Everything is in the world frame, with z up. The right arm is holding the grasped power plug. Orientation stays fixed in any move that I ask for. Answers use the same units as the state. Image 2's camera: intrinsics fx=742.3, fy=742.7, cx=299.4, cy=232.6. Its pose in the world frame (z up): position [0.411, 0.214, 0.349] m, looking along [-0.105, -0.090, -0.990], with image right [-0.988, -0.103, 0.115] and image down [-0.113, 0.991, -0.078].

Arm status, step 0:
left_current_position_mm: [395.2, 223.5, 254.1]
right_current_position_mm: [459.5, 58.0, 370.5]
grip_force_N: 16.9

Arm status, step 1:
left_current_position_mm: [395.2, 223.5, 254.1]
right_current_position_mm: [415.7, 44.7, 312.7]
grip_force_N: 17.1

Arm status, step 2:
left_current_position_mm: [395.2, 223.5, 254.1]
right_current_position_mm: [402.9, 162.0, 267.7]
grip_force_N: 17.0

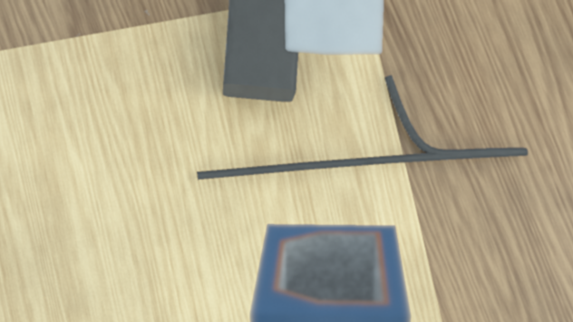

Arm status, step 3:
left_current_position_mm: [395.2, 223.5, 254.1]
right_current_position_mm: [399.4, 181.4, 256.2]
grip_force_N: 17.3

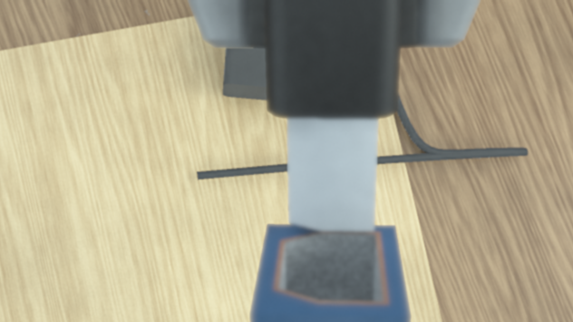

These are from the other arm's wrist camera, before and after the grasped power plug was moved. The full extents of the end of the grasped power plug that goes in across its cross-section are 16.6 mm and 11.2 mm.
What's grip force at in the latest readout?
17.3 N
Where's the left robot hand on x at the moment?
395.2
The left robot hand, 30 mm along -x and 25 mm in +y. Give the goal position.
[365.2, 248.5, 254.1]
